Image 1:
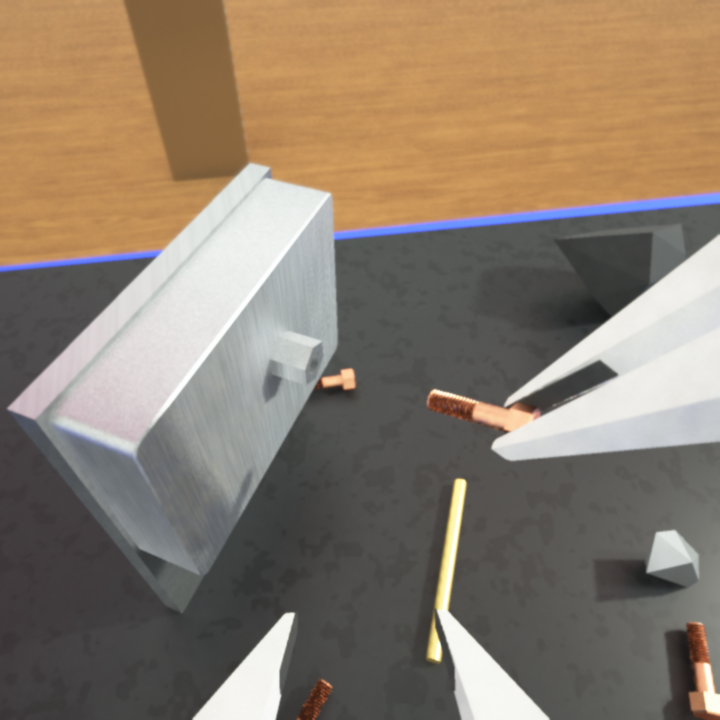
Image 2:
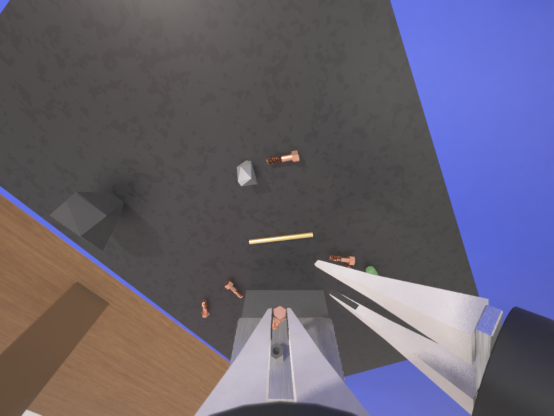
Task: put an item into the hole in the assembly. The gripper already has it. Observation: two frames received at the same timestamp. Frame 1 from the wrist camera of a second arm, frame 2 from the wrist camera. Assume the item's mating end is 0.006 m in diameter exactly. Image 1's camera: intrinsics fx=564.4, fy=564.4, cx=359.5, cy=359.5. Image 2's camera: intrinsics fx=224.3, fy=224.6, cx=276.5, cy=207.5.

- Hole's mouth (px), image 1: (314,363)
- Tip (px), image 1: (432,399)
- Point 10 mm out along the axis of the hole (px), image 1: (345,373)
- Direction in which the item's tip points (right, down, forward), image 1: [-0.82, -0.21, 0.53]
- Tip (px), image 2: (274,325)
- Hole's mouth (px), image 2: (276,350)
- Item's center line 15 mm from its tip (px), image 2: (277,319)
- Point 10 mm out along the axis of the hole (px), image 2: (275,344)
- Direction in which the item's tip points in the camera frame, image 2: [-0.13, 0.70, 0.71]
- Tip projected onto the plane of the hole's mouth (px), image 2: (276,351)
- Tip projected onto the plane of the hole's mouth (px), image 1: (314,362)
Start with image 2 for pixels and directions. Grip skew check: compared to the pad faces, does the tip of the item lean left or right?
Left
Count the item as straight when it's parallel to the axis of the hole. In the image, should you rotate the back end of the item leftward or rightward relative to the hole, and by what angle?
Leftward, 8°
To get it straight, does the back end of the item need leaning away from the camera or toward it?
Away from the camera
